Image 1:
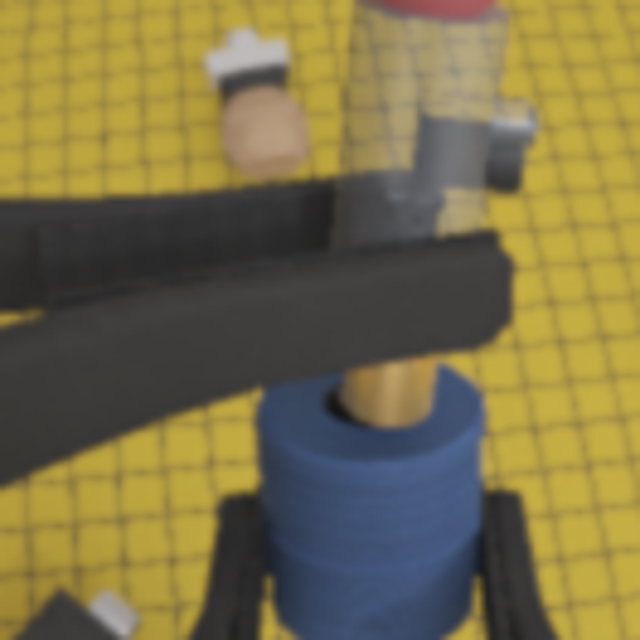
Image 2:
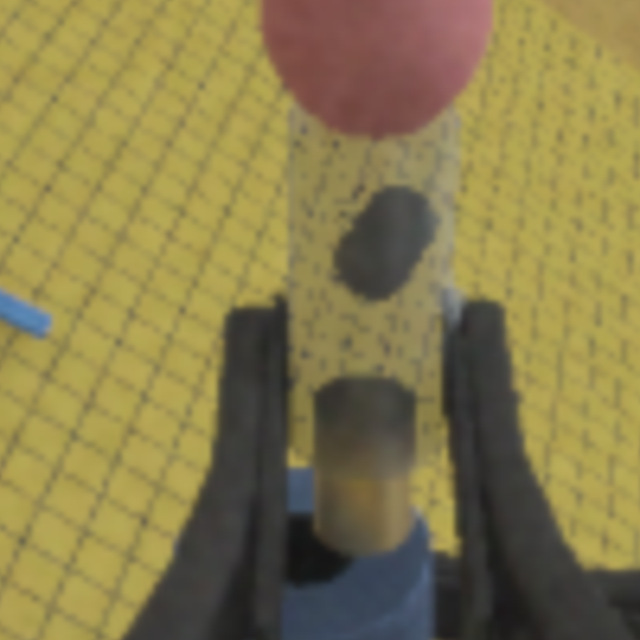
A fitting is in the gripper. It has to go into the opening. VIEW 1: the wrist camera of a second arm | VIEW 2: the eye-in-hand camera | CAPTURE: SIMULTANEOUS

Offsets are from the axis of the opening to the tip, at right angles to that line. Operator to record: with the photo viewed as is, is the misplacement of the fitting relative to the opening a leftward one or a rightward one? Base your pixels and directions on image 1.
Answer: Rightward

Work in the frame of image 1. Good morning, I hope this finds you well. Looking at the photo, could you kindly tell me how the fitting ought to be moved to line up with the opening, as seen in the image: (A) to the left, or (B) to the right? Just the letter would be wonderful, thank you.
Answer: A

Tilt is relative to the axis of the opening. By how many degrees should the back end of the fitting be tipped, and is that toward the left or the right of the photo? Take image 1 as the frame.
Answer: 5.8°, toward the left.

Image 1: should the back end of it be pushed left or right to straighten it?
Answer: left

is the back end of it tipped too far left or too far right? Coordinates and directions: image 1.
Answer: right

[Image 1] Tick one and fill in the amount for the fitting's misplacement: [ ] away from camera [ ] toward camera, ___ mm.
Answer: Toward camera, 4.5 mm

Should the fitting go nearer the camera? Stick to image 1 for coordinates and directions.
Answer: No

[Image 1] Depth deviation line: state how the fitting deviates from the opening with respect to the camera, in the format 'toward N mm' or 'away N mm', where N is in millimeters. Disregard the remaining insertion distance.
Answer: toward 4.5 mm
